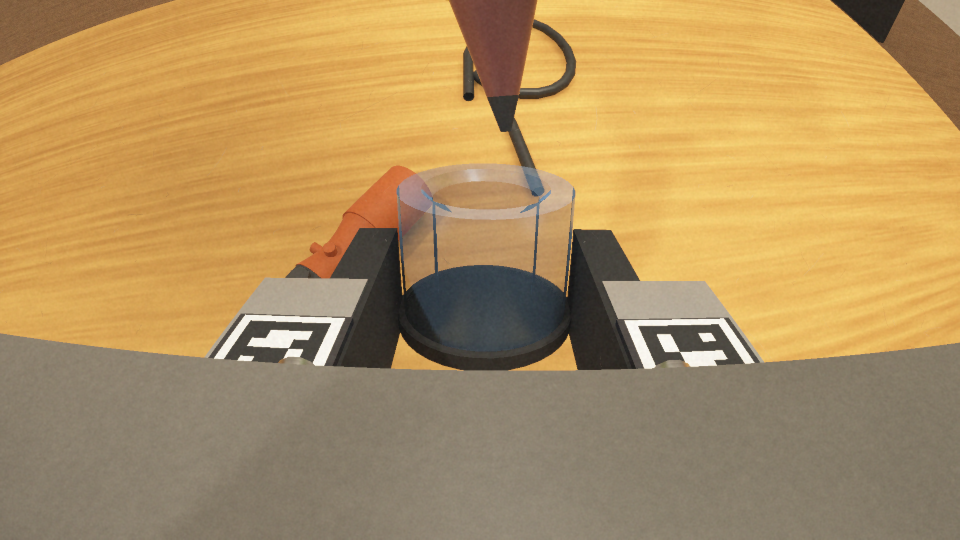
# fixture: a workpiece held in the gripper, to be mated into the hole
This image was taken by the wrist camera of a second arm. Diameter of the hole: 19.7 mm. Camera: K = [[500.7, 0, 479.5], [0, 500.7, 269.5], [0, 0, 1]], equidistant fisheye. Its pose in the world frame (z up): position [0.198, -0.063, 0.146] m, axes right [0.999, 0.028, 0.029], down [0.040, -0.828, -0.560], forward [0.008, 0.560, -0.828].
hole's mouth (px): (486, 186)
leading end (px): (505, 131)
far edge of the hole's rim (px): (487, 171)
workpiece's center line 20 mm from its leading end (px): (495, 19)
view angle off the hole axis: 72.0°
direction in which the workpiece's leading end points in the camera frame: [0.09, 0.94, 0.33]
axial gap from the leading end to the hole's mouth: 10 mm
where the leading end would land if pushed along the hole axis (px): (504, 186)
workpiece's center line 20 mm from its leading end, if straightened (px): (507, 18)

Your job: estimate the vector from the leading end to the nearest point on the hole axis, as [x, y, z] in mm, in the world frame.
[-3.4, -0.3, 0.0]

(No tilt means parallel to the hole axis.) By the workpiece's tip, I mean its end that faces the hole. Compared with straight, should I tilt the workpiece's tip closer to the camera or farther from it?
Farther from the camera.

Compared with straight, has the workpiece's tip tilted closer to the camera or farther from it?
Closer to the camera.

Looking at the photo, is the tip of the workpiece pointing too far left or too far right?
It's pointing too far right.

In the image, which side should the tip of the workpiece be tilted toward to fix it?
Left

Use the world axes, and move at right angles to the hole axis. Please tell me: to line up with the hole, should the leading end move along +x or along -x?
-x

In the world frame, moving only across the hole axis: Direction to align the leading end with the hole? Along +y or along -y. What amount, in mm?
0 mm
